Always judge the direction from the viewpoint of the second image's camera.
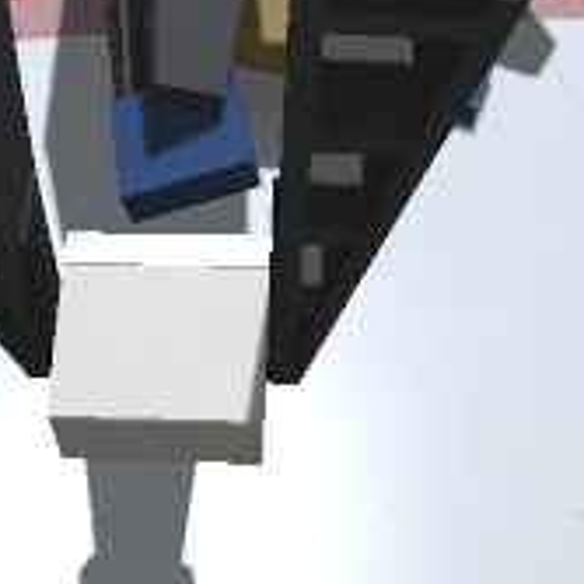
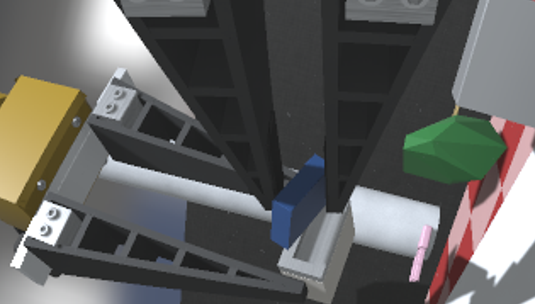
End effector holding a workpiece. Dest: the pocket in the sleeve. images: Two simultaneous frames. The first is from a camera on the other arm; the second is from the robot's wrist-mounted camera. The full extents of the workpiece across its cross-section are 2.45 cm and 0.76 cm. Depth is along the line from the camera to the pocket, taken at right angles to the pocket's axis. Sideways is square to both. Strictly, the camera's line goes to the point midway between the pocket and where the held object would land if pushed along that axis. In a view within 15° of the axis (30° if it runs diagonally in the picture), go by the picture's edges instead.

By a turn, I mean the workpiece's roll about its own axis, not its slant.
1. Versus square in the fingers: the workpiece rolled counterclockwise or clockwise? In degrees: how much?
30° clockwise
